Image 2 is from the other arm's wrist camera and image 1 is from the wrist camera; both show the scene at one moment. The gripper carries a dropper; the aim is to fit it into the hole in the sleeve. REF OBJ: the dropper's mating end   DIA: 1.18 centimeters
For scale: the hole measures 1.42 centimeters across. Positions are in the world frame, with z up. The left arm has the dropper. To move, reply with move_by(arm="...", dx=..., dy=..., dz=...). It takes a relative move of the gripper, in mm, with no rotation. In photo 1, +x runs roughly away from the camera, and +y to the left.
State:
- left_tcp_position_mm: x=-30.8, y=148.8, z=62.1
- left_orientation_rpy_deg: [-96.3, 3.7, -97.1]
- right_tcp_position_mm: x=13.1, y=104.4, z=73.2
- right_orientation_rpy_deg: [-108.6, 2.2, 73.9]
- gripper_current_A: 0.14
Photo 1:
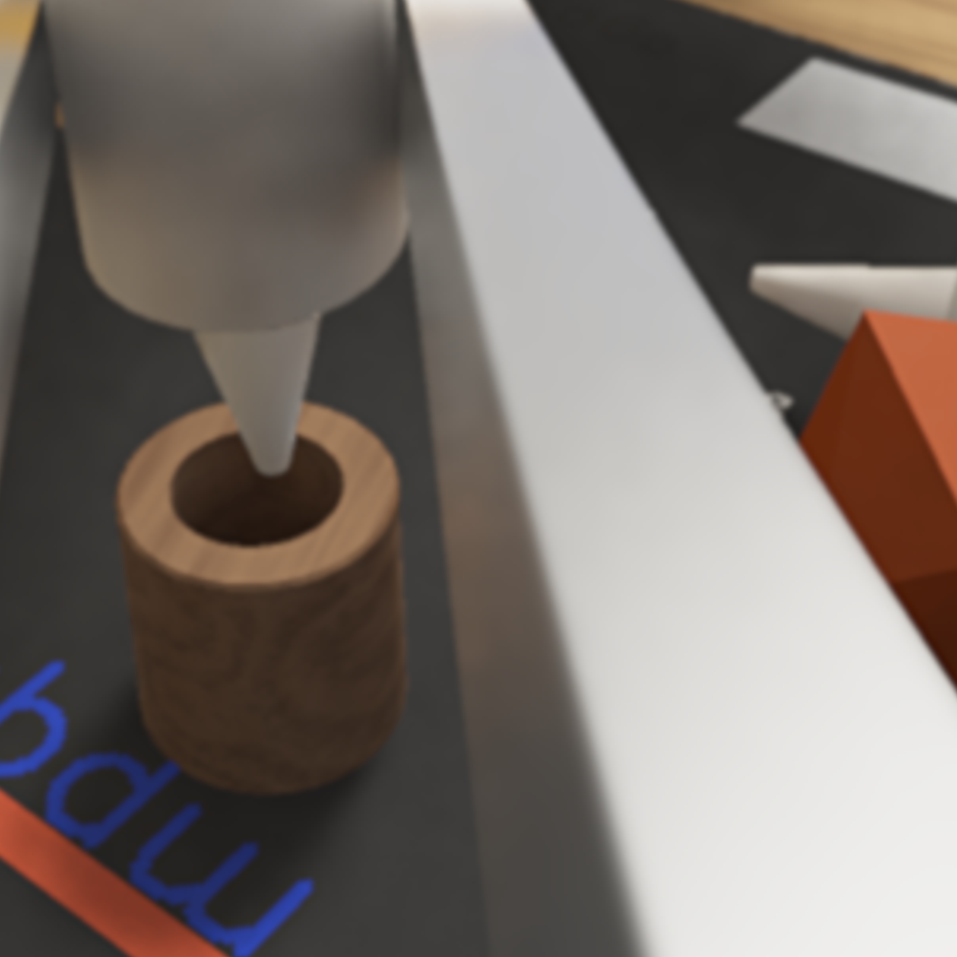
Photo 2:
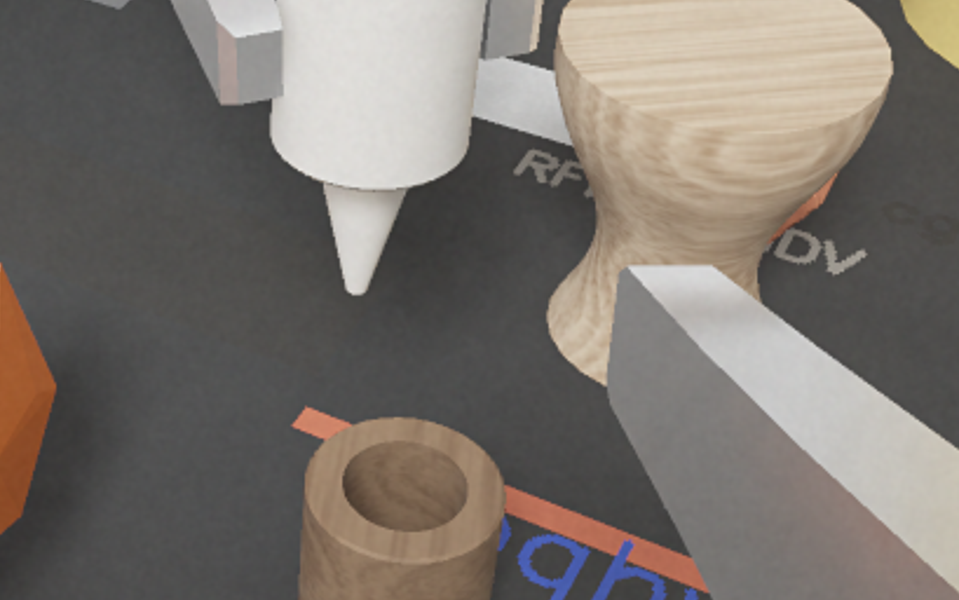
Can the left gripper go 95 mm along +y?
move_by(arm="left", dx=0.0, dy=95.0, dz=0.0)

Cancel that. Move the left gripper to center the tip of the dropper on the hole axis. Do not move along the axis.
move_by(arm="left", dx=16.5, dy=0.1, dz=0.0)

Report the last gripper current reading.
0.14 A
